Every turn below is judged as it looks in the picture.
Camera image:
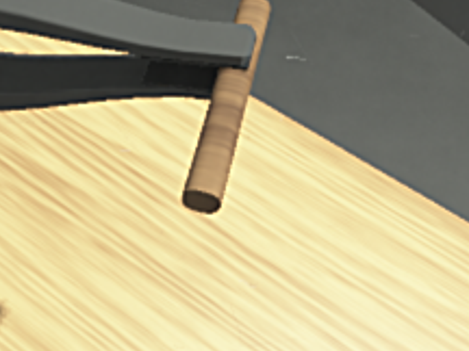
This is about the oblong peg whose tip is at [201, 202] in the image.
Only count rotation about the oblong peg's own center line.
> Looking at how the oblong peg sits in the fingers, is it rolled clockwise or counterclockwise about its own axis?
Clockwise

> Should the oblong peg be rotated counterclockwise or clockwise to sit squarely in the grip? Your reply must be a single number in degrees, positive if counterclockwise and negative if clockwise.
9.3
